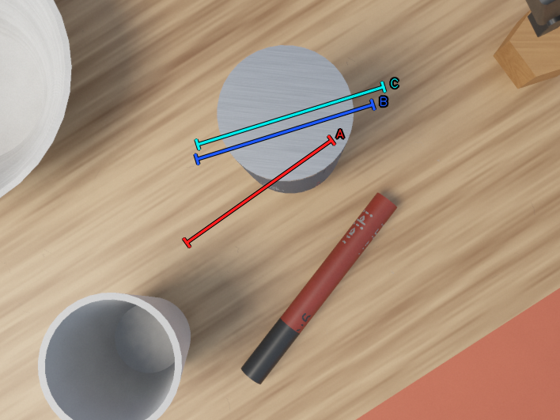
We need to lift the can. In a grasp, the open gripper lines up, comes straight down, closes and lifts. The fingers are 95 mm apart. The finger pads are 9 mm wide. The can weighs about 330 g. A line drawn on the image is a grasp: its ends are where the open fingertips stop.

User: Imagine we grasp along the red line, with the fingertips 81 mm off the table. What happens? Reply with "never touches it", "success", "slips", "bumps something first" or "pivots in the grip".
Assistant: bumps something first
